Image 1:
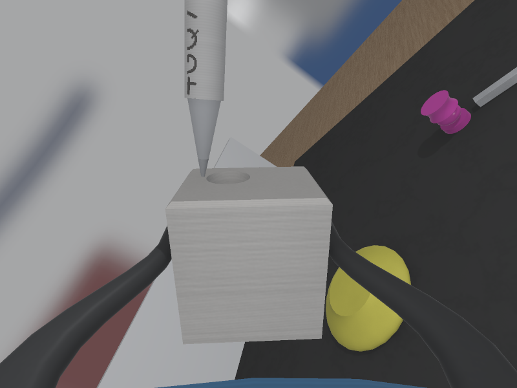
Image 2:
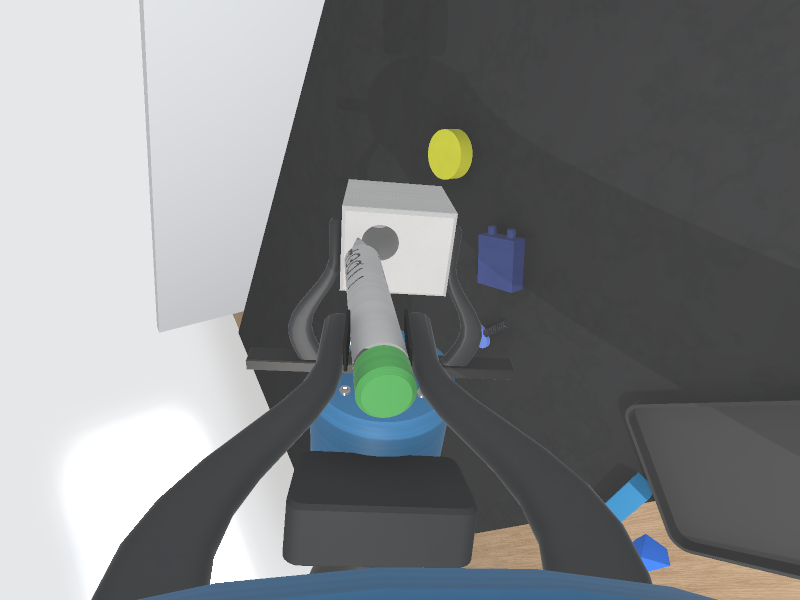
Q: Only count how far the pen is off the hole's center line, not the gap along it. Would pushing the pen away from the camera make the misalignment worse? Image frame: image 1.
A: Yes
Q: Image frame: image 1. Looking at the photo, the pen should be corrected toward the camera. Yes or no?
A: Yes
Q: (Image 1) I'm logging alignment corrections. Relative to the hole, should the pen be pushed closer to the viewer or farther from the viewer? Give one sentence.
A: It should be pushed closer to the viewer.
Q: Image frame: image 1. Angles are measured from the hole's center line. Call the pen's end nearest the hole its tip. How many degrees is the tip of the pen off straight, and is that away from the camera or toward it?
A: 2°, toward the camera
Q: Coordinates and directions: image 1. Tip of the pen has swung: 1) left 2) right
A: 1
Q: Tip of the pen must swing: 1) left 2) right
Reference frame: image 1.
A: 2
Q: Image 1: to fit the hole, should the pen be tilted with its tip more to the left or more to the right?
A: right
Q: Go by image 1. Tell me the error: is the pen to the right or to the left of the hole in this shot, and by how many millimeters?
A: To the left, 7.7 millimeters
